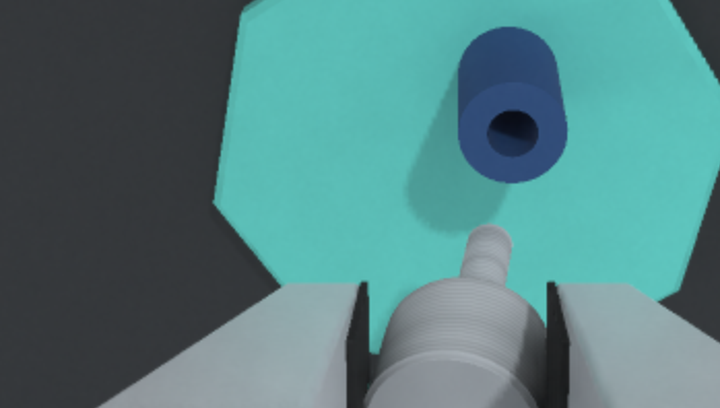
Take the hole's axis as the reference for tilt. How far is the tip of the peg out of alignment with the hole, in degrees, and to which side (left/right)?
7 degrees, right
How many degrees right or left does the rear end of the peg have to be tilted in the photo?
7° right.
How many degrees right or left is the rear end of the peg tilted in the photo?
7° left.
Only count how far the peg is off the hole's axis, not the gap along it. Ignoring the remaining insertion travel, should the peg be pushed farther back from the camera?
No.
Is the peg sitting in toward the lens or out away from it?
out
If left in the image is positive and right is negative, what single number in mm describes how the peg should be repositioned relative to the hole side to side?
-3.0 mm
